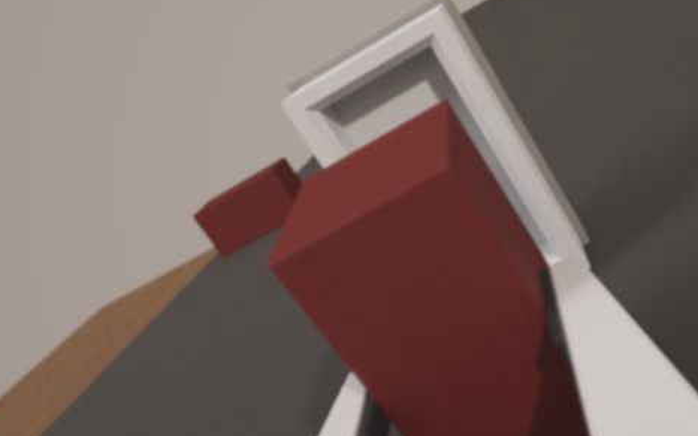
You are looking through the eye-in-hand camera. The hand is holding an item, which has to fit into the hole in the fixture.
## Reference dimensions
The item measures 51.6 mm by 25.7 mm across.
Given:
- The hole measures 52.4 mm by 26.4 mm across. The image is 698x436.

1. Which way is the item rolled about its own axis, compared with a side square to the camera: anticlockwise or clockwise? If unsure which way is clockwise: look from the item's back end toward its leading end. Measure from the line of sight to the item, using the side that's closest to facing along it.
Anticlockwise
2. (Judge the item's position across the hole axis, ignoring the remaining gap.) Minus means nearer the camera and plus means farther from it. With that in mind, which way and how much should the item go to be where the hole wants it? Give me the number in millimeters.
-2 mm
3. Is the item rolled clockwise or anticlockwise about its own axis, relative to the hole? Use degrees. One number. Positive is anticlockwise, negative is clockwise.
0
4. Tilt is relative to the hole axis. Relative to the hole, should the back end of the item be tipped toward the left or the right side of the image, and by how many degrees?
Toward the left side, 2 degrees
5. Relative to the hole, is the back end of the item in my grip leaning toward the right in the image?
Yes
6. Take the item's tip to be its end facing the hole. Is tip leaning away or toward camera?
toward
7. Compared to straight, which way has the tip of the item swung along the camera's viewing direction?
Toward the camera
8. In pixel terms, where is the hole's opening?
[441, 188]
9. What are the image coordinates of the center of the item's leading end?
[459, 265]
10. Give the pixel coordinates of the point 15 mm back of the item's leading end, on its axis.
[462, 313]
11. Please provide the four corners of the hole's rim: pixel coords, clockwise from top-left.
[317, 113], [430, 46], [557, 259], [451, 316]
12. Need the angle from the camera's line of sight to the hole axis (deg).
18
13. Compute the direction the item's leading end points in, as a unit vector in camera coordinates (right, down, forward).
[-0.06, -0.37, 0.93]
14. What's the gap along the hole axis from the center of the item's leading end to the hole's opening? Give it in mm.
33 mm
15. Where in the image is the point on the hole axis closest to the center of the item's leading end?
[434, 250]
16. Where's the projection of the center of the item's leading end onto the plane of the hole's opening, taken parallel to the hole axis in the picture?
[461, 200]
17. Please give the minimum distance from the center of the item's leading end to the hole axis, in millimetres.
5
